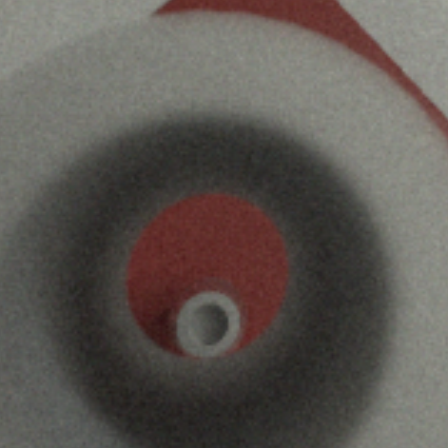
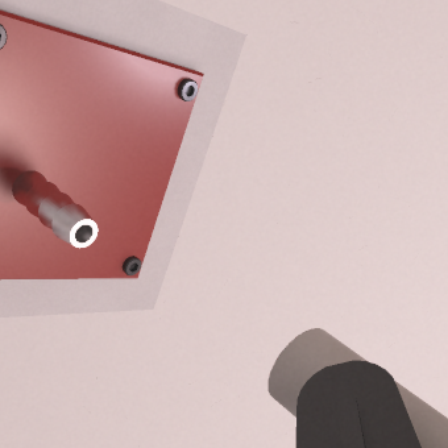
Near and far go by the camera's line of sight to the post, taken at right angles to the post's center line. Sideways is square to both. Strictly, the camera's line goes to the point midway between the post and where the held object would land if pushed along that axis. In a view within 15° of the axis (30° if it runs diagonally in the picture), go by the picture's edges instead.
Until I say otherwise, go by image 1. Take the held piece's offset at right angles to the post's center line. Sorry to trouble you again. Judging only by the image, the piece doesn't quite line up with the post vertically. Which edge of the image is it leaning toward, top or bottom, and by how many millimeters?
Top, 7 mm
